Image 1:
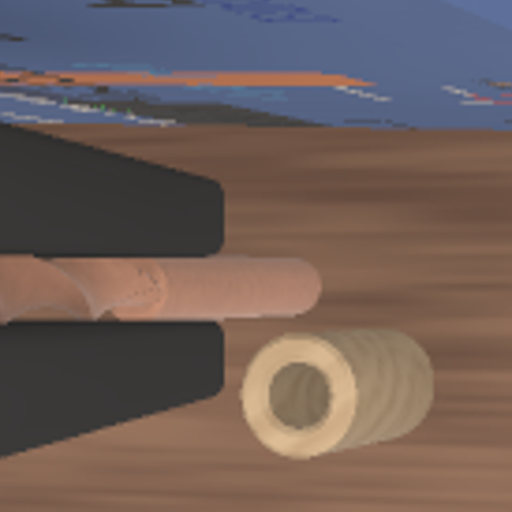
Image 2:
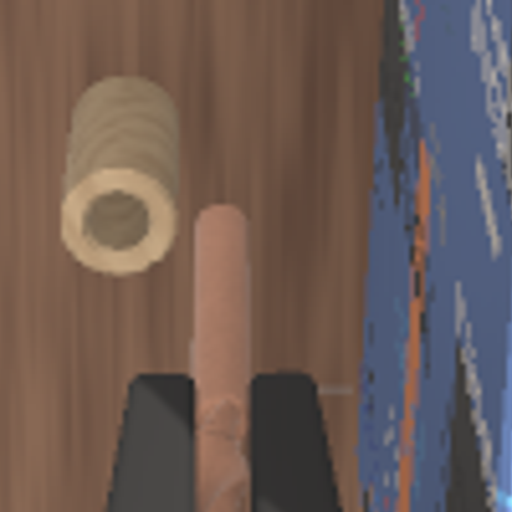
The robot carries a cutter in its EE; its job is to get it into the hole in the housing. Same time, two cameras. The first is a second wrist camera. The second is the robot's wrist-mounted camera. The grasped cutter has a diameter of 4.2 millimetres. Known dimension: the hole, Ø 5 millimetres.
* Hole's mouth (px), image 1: [296, 395]
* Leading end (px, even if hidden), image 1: [296, 286]
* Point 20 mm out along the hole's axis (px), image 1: [180, 412]
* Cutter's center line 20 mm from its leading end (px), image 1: [189, 287]
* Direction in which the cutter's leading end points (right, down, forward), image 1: [0.29, 0.06, 0.96]
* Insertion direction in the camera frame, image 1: [0.32, 0.06, 0.95]
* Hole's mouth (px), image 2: [118, 224]
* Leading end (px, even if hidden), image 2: [221, 225]
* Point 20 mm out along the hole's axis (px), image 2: [109, 348]
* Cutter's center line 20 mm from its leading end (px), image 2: [222, 358]
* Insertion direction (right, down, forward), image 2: [0.00, -0.28, 0.96]
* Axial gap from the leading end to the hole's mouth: 0.2 mm
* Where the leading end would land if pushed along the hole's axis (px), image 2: [221, 224]
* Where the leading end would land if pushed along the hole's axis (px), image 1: [297, 286]

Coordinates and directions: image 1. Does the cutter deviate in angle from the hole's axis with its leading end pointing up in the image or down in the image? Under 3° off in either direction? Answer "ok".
ok

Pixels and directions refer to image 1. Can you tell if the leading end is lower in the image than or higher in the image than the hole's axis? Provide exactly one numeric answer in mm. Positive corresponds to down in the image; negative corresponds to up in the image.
-8.1

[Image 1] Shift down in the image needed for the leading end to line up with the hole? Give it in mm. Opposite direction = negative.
8.1

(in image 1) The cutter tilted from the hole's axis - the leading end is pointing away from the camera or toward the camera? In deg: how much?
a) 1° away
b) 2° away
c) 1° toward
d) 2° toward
b

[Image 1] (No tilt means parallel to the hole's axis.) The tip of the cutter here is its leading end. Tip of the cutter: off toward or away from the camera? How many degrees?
Away, 2°

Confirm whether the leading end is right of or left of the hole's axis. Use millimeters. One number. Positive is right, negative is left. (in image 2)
8.1
